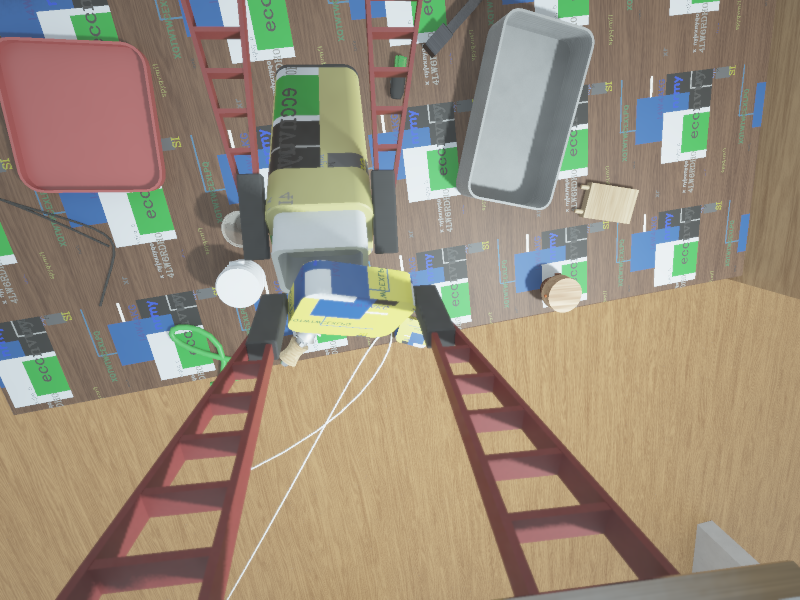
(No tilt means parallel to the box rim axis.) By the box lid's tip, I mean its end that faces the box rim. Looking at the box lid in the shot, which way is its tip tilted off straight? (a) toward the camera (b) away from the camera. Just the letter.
a
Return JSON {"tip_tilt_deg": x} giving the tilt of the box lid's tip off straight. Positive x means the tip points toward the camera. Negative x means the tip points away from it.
{"tip_tilt_deg": 8.2}
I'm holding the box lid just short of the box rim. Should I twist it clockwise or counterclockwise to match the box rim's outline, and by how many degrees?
Counterclockwise, 20.7 degrees.
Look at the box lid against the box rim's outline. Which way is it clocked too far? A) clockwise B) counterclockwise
A
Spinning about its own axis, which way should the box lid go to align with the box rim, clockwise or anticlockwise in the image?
It should go anticlockwise.
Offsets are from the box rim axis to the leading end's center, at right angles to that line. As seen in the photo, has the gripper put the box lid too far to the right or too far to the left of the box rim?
It has put it too far to the right.
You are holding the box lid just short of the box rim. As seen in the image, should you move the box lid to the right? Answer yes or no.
No
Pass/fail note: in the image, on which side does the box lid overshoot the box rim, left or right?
Right
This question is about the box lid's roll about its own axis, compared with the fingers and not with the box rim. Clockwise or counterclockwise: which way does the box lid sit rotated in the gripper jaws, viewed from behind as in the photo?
Clockwise
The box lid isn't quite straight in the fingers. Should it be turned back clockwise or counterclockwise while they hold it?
It should be turned back counterclockwise, 20.7 degrees.
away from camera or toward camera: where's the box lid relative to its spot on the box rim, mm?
toward camera, 3 mm
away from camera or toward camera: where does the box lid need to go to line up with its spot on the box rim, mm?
away from camera, 3 mm
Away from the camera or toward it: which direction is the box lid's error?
Toward the camera.
